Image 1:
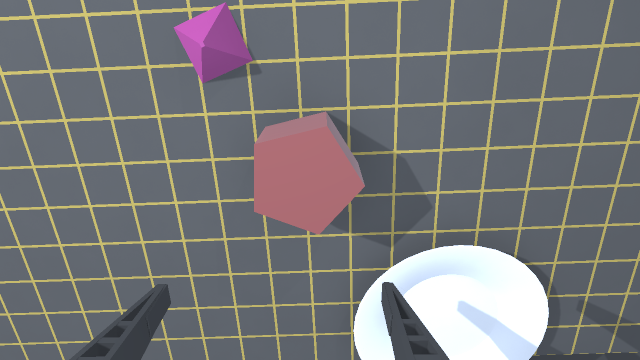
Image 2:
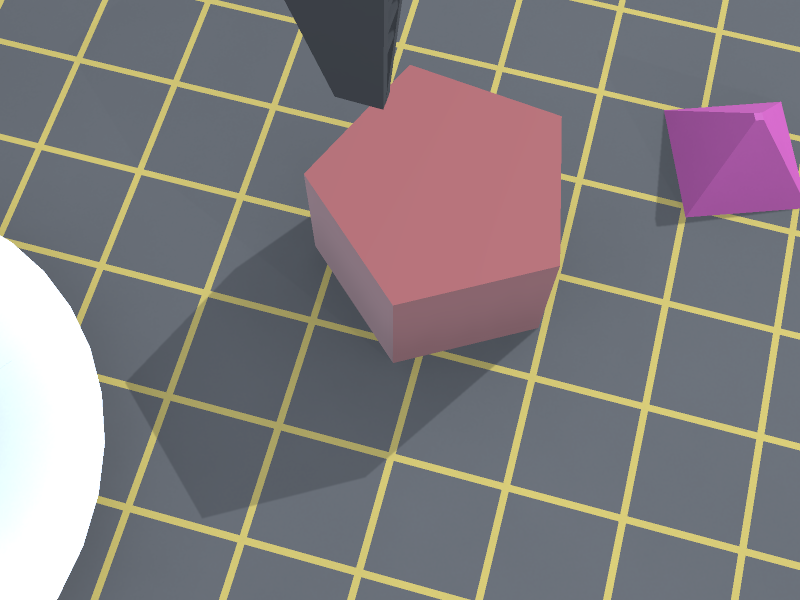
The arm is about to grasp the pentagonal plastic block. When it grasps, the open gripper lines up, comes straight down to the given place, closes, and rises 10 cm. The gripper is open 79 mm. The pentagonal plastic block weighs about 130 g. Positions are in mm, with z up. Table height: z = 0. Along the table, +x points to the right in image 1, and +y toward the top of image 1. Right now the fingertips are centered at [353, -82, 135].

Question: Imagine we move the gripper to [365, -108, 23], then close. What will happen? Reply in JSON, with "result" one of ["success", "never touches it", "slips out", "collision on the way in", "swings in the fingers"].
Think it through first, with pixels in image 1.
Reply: Open fingertips: [255, 218] and [371, 217]
Their height above the table: 23 mm
Way in: clear.
The fingers overlap it by 21 mm from their tips.
They meet a corner or a slope.
That's too steep for friction to hold.
Answer: {"result": "slips out"}

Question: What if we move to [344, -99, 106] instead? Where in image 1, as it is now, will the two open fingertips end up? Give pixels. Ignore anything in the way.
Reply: [180, 283] and [351, 281]

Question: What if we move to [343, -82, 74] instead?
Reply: [196, 218] and [345, 217]

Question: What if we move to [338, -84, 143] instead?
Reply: [119, 310] and [342, 309]

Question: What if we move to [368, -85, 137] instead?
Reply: [209, 303] and [423, 301]

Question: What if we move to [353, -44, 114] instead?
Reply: [175, 176] and [379, 174]

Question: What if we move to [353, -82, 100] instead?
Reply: [198, 244] and [369, 242]
